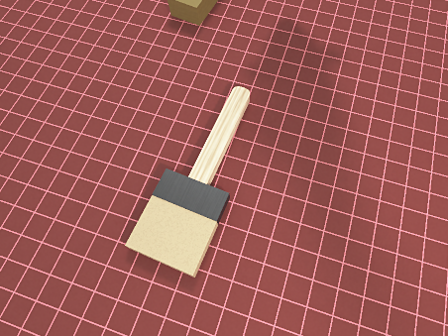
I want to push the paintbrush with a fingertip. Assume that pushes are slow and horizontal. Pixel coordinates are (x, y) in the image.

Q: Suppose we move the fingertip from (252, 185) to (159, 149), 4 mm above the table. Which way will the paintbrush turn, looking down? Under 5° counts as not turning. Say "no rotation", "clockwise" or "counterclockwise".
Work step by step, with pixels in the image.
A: In the image, it goes mostly left.
The center of mass is at (195, 188).
The push's line passes above the center of mass.
Pushing left, above the center of mass, turns it counterclockwise.
Answer: counterclockwise
